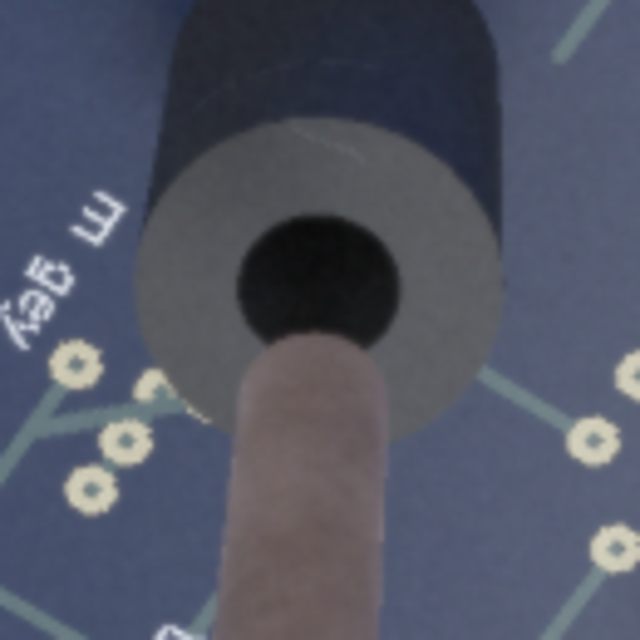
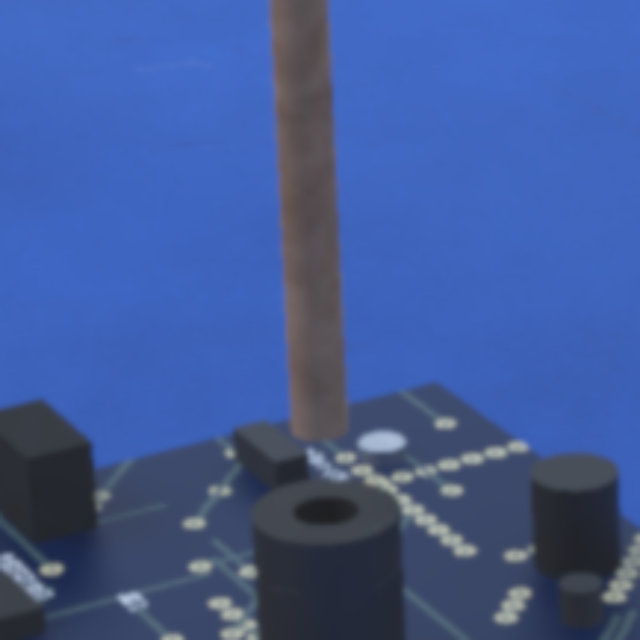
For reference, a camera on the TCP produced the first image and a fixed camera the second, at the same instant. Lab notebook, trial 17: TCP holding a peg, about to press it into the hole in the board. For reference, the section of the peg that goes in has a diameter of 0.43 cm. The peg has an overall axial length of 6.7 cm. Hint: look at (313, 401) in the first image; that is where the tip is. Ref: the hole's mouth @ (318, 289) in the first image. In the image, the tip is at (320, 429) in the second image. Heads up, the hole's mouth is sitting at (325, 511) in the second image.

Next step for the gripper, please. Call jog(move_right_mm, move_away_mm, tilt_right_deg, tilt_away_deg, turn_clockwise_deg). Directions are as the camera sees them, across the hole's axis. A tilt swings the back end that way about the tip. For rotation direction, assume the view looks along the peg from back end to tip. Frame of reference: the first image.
jog(-0.1, -0.1, 0, 0, 0)
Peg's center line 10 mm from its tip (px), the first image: (299, 587)
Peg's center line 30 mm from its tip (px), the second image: (301, 50)
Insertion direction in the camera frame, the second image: [0.04, 0.95, 0.31]
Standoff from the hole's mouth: 7 mm
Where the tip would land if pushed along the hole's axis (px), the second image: (323, 511)
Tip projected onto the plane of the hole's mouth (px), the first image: (322, 292)
